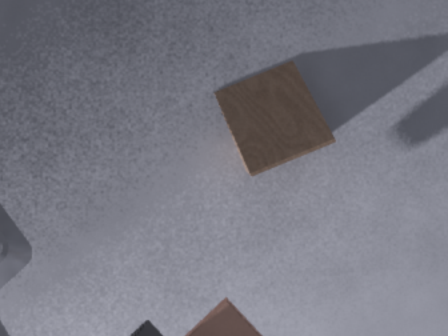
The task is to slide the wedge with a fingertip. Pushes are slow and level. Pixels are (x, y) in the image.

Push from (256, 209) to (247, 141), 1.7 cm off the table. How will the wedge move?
It slides, and turns clockwise by about 40° (seen from above).
